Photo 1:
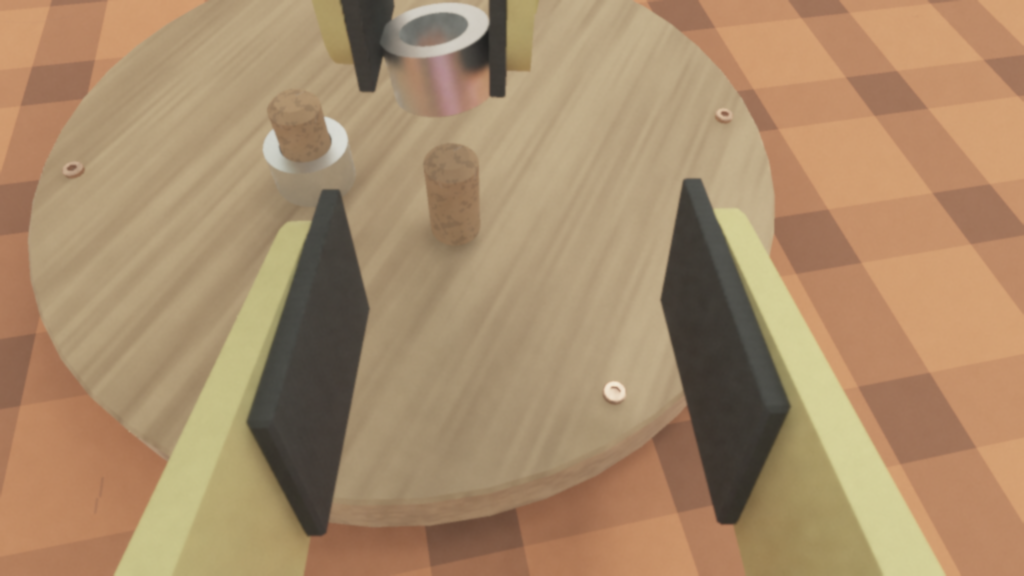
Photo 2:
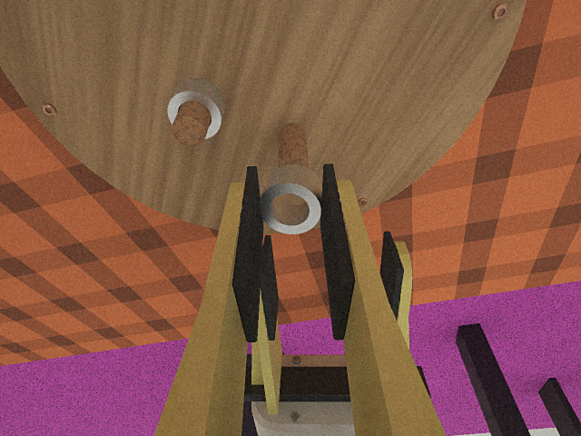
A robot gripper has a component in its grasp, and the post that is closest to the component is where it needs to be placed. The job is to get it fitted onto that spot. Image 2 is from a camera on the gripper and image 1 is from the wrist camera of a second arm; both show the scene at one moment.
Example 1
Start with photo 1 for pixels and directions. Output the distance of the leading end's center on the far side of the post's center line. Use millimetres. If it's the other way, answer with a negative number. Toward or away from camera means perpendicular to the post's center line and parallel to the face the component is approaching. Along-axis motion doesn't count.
1.8
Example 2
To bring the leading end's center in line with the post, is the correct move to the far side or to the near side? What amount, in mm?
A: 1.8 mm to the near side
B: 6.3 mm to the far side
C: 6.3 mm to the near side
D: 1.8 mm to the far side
A
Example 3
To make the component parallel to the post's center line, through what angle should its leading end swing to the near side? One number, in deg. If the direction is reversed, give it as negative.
-9
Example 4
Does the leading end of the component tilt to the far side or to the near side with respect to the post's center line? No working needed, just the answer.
near side
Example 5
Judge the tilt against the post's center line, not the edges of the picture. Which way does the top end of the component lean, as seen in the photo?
Left
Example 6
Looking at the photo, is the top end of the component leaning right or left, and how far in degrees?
Left, 7°
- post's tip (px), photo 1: [450, 156]
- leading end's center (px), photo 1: [446, 88]
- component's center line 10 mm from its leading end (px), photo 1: [434, 30]
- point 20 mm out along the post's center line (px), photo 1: [443, 62]
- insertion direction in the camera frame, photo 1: [-0.02, 0.55, 0.83]
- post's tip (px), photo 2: [293, 167]
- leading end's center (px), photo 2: [294, 189]
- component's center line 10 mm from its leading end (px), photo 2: [289, 209]
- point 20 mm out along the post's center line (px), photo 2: [295, 209]
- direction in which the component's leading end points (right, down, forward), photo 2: [0.13, -0.60, 0.79]
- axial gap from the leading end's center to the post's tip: 13.4 mm
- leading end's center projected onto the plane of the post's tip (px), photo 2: [293, 162]
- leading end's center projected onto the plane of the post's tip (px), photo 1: [450, 148]
